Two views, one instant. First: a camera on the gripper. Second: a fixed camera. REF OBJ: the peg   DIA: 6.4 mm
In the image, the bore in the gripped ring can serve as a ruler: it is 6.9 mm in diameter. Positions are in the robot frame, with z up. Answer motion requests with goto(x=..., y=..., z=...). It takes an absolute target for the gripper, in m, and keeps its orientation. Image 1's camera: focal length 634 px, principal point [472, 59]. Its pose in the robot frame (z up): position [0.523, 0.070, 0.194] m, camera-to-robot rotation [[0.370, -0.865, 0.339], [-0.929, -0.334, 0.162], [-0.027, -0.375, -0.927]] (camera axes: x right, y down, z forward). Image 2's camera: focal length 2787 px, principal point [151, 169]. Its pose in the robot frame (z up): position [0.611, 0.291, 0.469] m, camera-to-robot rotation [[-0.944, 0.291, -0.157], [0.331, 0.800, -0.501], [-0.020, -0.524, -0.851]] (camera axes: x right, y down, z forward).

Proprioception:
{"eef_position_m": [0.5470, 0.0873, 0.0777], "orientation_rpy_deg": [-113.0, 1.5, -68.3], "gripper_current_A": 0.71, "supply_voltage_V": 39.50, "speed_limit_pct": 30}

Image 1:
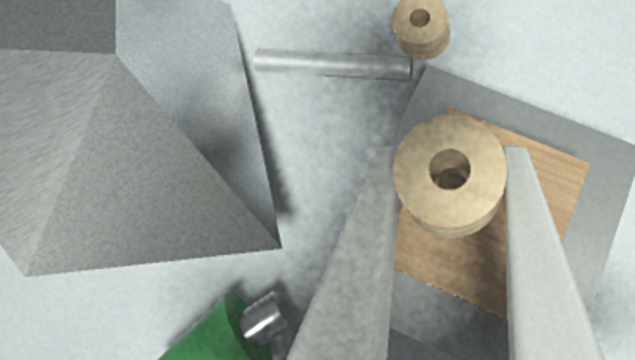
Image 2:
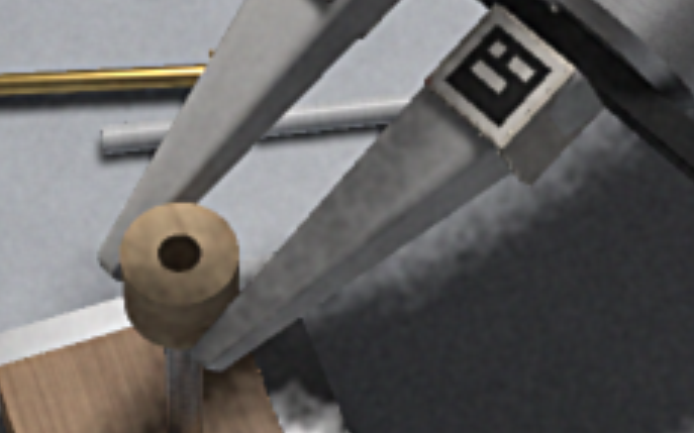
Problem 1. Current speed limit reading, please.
30%
